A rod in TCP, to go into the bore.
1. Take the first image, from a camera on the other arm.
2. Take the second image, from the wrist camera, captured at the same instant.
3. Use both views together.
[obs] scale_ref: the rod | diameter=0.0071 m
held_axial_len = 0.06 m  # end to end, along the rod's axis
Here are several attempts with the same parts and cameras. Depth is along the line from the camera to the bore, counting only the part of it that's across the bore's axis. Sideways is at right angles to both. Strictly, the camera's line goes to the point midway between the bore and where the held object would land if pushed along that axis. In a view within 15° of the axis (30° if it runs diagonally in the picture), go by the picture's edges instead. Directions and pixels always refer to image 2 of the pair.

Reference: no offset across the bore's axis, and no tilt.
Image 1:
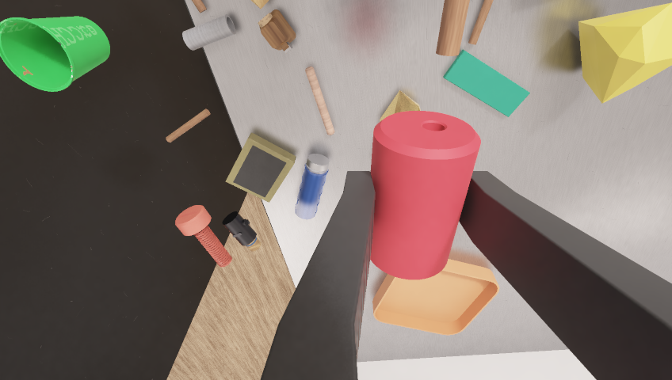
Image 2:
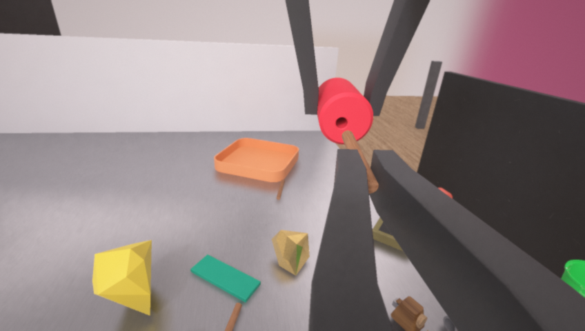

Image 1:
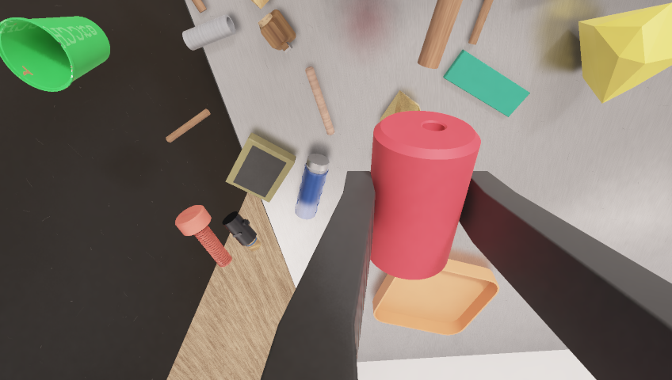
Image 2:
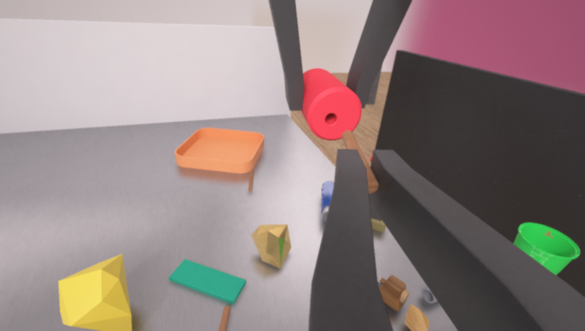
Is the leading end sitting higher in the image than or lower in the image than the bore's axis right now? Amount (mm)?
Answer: 3.1 mm lower
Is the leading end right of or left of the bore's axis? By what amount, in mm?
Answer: 4.7 mm right
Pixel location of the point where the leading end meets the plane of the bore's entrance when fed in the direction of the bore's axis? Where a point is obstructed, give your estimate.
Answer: (337, 123)

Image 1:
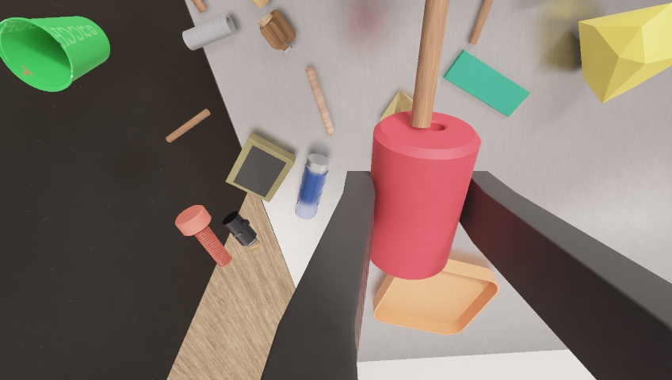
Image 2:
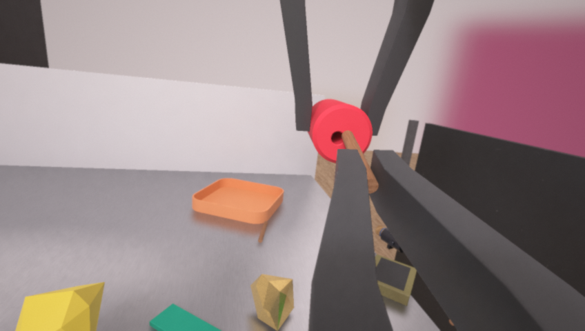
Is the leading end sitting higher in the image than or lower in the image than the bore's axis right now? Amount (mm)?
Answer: 1.6 mm higher
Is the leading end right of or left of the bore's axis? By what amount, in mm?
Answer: 5.6 mm right
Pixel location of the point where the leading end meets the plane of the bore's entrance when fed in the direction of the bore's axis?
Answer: (347, 135)

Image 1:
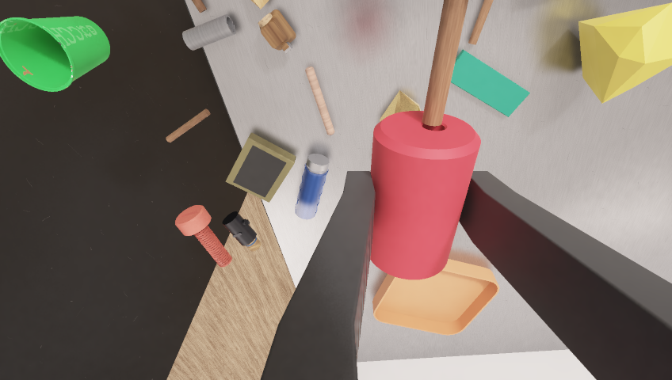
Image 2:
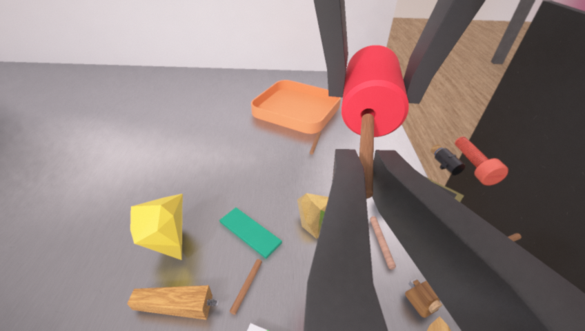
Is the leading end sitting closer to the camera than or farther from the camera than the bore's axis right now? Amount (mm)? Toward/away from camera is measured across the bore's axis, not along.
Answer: 2.3 mm farther
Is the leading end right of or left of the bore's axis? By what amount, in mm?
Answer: 0.1 mm left
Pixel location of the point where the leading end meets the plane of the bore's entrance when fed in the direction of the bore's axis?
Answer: (367, 118)

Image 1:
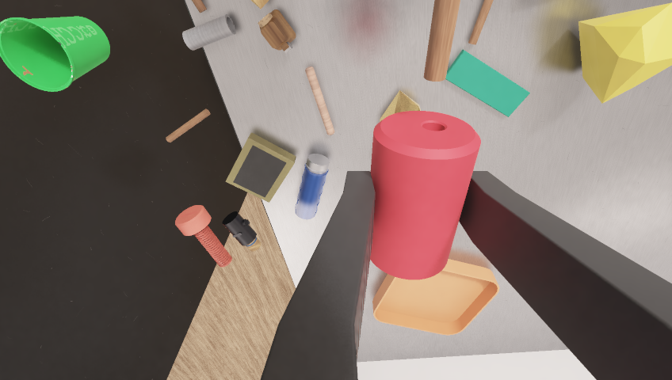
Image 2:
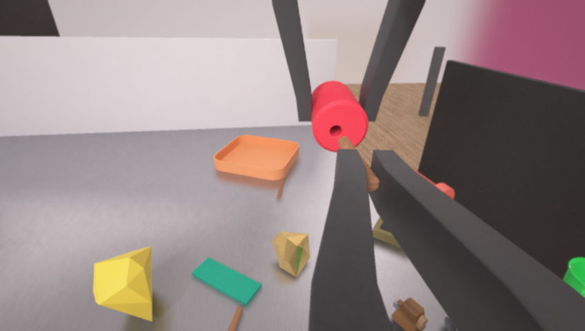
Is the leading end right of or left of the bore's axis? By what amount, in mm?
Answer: 2.6 mm right
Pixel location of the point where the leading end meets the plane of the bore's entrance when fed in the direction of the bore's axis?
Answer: (340, 131)

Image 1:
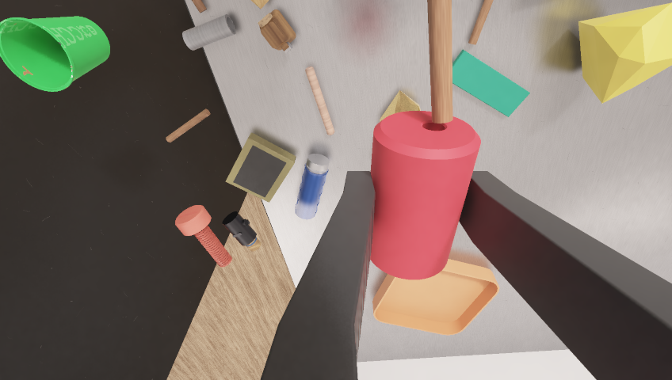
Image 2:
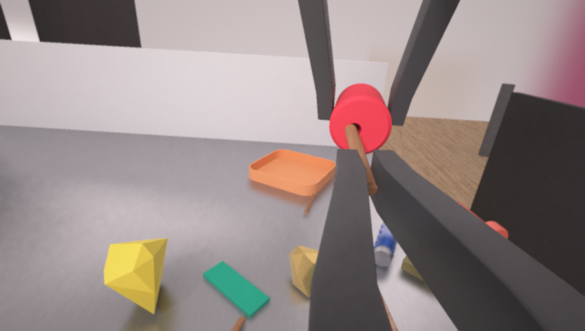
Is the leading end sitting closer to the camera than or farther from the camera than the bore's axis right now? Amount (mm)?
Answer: 0.9 mm closer
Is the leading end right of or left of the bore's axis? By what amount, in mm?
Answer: 2.3 mm left
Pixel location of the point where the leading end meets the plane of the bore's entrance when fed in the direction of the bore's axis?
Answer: (350, 128)
